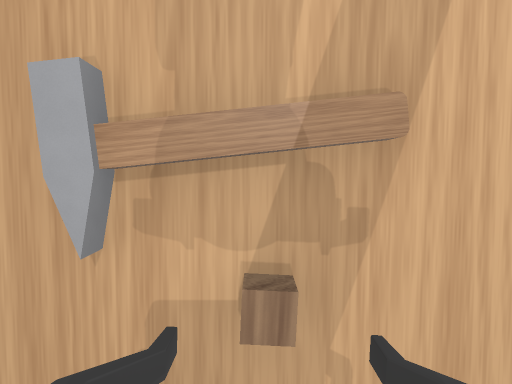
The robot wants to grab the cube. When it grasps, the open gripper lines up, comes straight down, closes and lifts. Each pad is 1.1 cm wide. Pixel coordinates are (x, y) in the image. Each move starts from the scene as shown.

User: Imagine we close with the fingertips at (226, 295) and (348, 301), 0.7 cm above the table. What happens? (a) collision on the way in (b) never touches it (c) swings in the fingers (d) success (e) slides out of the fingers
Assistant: d

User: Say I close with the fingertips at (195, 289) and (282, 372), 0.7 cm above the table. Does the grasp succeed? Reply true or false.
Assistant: false

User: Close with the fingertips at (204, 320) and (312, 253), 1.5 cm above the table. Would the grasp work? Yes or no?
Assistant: No

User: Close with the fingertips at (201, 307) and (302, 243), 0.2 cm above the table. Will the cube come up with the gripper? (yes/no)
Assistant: no

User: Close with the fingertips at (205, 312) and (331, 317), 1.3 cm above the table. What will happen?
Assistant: It's held firmly, and lifts cleanly.

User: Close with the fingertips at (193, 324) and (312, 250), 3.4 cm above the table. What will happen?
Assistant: The fingers miss it, and close on air.
